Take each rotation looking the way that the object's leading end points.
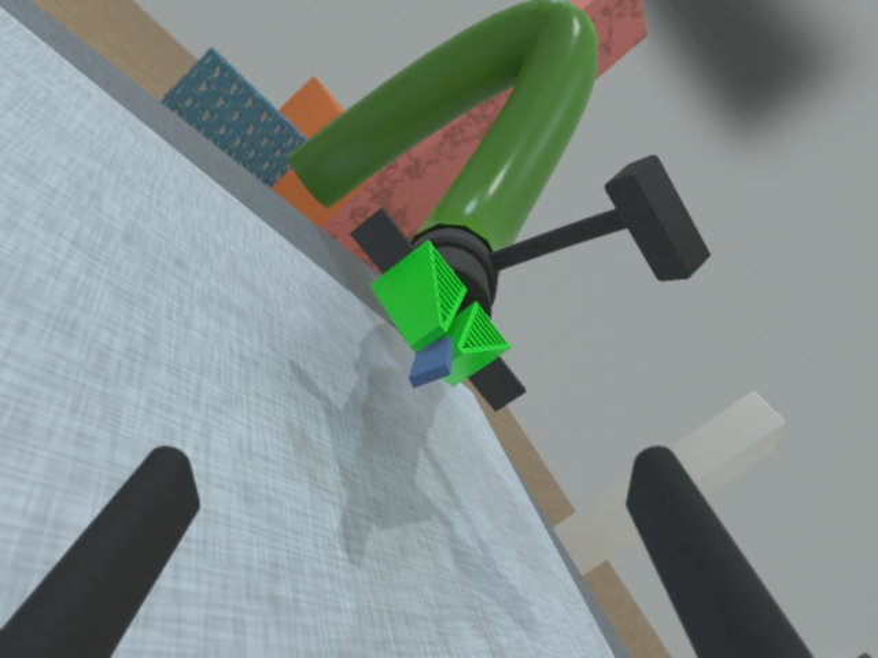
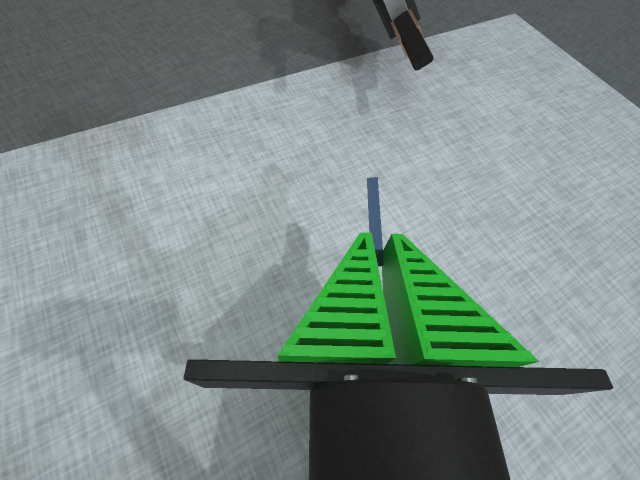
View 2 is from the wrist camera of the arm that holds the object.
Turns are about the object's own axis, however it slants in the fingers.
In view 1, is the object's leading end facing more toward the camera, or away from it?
toward
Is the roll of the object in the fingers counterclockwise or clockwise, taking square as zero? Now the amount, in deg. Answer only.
counterclockwise, 15°
